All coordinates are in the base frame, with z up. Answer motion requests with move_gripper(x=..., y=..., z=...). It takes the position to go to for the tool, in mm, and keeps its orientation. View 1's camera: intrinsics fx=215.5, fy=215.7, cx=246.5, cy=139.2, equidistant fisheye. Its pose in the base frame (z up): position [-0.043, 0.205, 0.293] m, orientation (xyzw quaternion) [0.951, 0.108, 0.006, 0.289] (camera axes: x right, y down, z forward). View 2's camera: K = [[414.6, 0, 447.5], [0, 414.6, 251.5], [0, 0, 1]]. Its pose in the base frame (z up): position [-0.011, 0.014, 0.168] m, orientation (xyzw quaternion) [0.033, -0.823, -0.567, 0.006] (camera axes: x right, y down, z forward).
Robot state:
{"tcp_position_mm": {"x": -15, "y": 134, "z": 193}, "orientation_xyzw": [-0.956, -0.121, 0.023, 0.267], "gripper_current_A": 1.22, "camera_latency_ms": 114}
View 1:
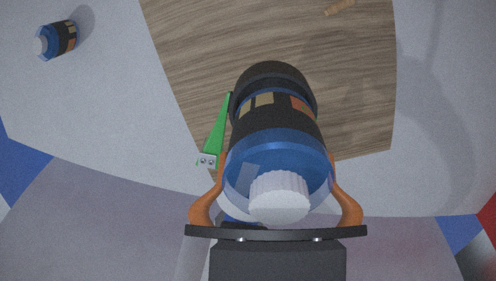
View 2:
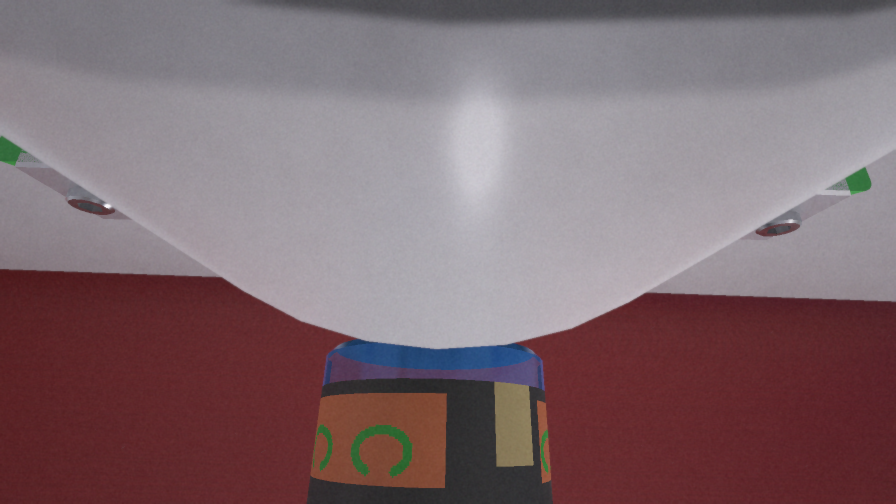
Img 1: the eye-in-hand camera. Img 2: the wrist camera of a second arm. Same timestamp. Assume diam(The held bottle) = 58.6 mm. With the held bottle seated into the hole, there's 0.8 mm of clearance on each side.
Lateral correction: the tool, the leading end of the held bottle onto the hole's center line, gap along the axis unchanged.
move_gripper(x=-15, y=134, z=193)
